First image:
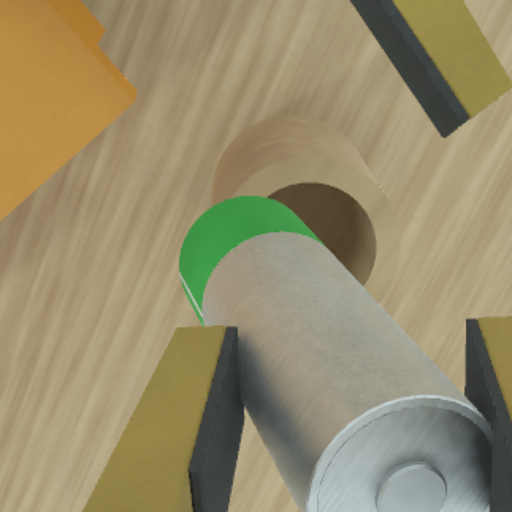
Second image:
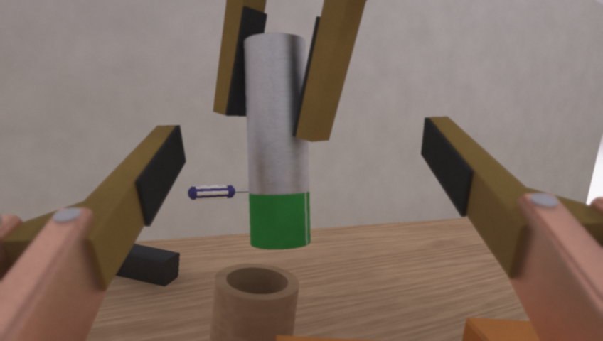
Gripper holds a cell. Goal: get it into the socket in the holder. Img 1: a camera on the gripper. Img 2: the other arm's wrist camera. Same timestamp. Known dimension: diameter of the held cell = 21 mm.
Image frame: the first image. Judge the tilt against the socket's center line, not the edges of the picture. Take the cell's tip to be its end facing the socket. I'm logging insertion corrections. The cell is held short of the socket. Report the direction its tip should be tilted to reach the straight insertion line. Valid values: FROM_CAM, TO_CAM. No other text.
FROM_CAM

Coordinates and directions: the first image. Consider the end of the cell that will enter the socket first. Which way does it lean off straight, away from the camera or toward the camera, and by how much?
Toward the camera, 4°

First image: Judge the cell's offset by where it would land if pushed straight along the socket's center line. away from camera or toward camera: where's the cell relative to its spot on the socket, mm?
toward camera, 6.4 mm

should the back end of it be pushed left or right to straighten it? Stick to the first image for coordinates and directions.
left

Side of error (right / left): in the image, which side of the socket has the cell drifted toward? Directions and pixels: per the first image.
Left

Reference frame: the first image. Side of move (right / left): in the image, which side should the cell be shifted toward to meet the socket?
Right
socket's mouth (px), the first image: (309, 250)
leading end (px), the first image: (246, 262)
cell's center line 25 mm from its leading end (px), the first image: (289, 323)
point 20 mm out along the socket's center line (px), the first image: (321, 288)
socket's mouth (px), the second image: (257, 279)
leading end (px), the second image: (280, 243)
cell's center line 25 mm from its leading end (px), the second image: (278, 172)
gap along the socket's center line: 1.85 cm
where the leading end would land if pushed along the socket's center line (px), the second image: (275, 293)
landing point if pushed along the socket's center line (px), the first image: (241, 228)

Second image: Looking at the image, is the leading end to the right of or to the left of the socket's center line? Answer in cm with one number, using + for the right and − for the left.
0.69
